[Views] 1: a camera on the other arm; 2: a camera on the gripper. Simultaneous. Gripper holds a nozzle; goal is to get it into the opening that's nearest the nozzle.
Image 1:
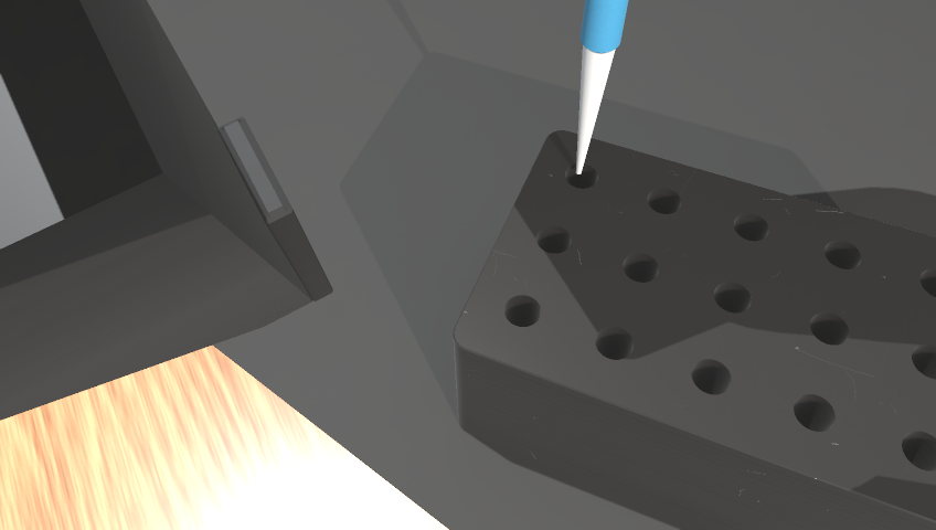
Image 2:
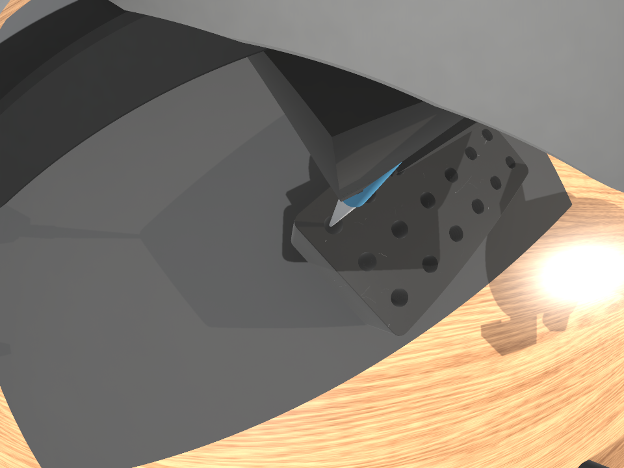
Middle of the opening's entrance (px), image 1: (581, 175)
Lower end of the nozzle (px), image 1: (578, 172)
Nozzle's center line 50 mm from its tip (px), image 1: (603, 20)
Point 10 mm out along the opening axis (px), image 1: (585, 150)
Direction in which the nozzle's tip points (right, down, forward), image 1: [0.01, 0.56, 0.83]
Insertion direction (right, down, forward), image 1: [0.01, 0.56, 0.83]
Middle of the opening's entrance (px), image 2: (333, 224)
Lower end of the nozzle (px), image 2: (330, 225)
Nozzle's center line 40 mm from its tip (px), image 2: (350, 198)
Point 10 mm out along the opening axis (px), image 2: (337, 219)
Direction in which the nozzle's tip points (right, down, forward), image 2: [-0.10, 0.19, 0.98]
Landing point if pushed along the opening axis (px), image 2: (330, 225)
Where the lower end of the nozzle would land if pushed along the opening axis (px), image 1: (578, 172)
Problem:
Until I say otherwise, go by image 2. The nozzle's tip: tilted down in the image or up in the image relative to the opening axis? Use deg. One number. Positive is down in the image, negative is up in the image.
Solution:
0
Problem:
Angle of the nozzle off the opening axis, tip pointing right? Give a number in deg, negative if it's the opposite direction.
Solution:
0
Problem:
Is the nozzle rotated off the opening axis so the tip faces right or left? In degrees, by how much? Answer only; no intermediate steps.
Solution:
0°
